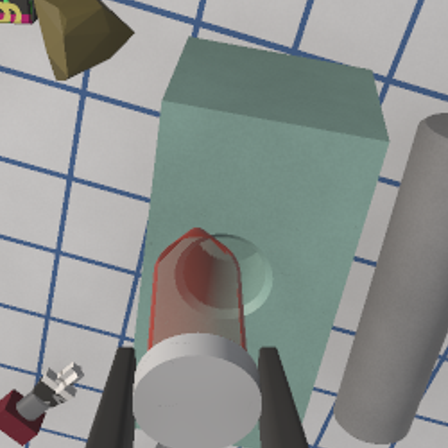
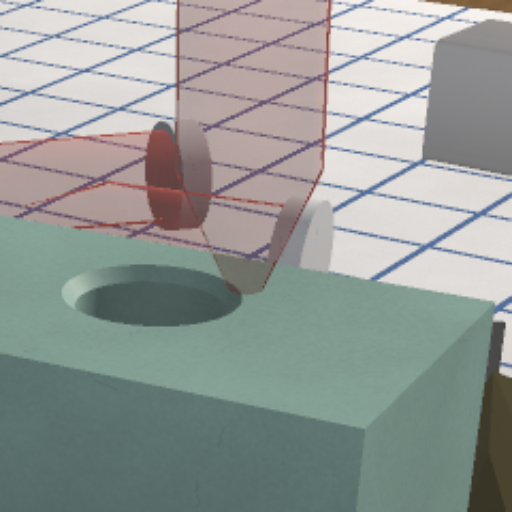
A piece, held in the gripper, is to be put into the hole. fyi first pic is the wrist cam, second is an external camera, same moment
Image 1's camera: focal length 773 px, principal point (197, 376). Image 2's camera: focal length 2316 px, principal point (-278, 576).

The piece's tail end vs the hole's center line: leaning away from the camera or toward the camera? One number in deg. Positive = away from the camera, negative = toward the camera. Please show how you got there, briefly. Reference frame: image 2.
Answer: If it were straight, the piece would be seen about 70° from end-on
It's seen about 65° from end-on
Its tail end leans 70 - 65 = 5° toward the camera, so its tip points away from the camera
Answer: -5
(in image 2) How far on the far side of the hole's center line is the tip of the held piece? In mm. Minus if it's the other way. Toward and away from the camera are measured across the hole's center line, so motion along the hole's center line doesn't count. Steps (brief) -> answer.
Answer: Image 2: tip at (245, 287), hole at (151, 294)
Image 1: tip at (197, 236), hole at (223, 278)
Let g be the gap along the axis, d the offset away from image 2's camera, and s the offset to the right in image 2
s ≈ 13.4 mm
In image 2 it looks 1.6 mm out along the axis: 0.94 g + 0.34 d - 0.01 s = 1.6
In image 1 it looks -8.2 mm across the axis (right is positive): -0.94 d - 0.34 s = -8.2
Solving: g = 0.4 mm, d = 3.9 mm
Answer: +3.9
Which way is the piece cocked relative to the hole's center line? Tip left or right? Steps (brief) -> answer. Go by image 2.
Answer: Tip at (245, 287)
30 mm back along its center line: (251, 90)
If it were straight, that would be at (262, 84)
The difference has a component of 11.3 px left
At about 7.32 px/mm, that's 11.3 / 7.32 = 1.5 mm
Its tail end leans asin(1.5 / 30) = 3° that way, so its tip points right
Answer: Right
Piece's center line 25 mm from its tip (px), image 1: (197, 290)
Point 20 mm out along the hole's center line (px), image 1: (217, 320)
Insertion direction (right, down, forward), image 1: [0.10, -0.61, 0.78]
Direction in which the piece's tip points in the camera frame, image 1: [0.00, -0.64, 0.77]
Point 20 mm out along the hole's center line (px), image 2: (159, 161)
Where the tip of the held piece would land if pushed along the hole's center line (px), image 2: (245, 289)
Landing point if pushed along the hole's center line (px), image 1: (197, 235)
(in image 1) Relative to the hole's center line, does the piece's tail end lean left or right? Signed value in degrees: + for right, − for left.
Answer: +6
